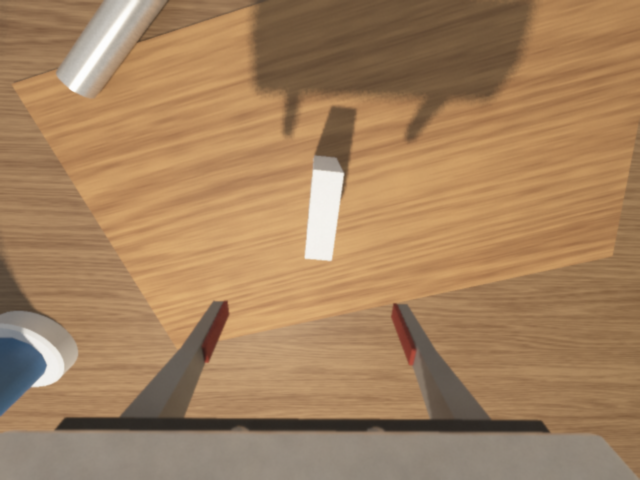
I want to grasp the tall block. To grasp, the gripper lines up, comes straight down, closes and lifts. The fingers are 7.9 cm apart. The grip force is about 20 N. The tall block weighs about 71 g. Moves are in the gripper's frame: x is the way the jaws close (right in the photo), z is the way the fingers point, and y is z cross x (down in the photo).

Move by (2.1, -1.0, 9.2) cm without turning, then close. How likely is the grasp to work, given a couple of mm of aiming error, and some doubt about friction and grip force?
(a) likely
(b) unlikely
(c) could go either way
a
